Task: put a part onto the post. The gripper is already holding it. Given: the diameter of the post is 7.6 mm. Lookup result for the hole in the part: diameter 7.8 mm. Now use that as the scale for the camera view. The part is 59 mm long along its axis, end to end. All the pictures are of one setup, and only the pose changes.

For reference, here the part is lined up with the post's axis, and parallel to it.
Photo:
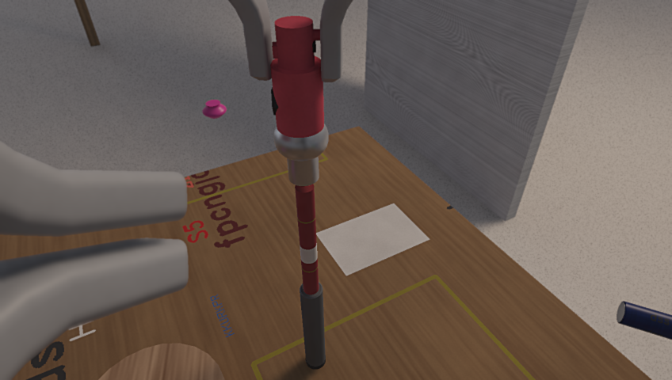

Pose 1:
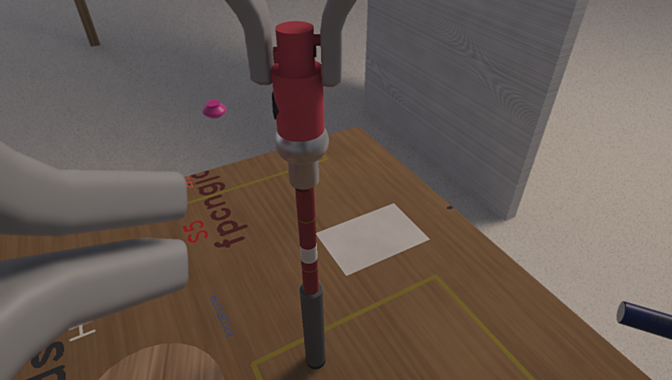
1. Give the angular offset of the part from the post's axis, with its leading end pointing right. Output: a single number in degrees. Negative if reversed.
0
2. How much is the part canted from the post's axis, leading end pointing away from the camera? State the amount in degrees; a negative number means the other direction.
0

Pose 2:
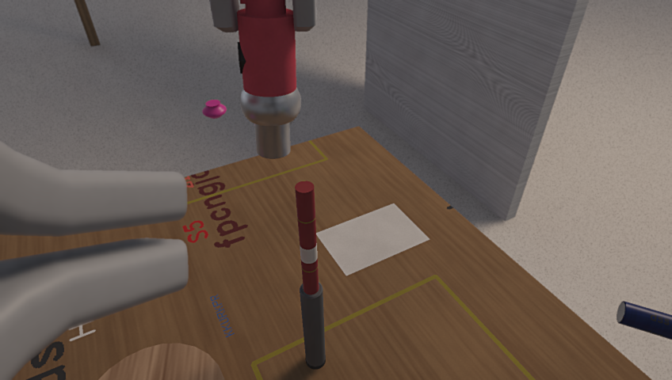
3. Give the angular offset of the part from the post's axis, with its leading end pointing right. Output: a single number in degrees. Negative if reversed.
-3
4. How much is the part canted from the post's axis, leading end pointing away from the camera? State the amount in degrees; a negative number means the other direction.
-5

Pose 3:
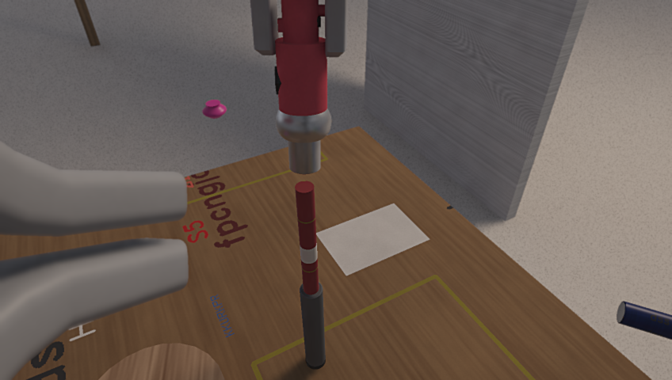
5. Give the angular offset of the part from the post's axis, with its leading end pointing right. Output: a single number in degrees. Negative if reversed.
-2
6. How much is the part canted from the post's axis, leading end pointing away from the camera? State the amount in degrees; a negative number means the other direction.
-10

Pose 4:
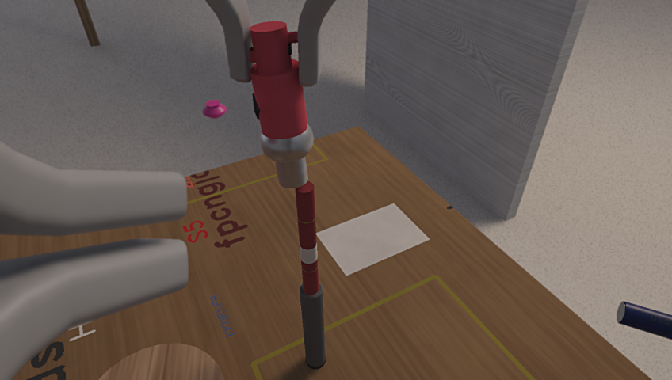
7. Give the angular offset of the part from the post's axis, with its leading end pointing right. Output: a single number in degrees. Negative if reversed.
4
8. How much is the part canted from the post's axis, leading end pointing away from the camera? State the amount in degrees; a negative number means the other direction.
-3

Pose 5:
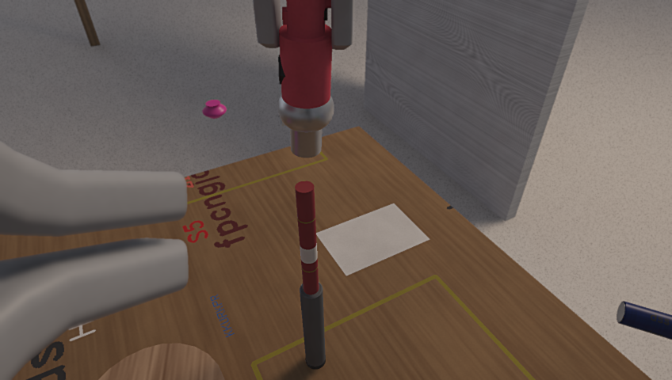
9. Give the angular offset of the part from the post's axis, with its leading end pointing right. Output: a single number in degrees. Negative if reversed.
-3
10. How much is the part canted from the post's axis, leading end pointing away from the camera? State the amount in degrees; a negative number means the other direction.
4

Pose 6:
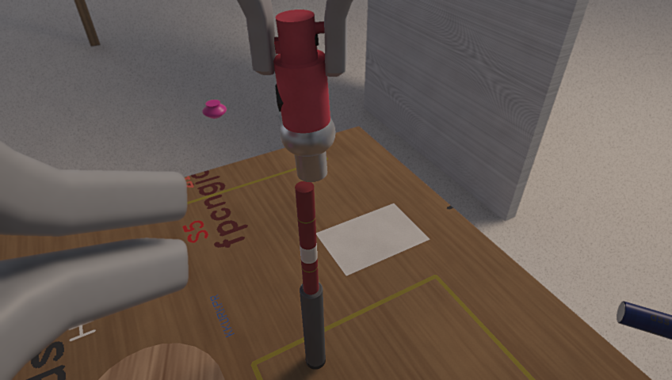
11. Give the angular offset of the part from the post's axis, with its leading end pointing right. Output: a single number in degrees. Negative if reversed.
3
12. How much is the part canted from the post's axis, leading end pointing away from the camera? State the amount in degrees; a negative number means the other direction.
0

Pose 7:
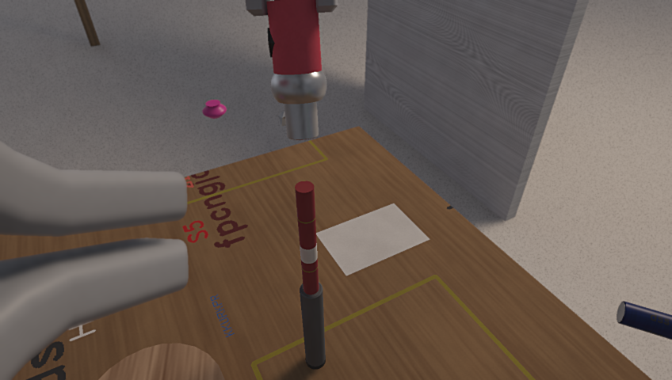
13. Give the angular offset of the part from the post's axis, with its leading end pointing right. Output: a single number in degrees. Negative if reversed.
1
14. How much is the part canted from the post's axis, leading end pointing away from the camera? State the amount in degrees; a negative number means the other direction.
-17
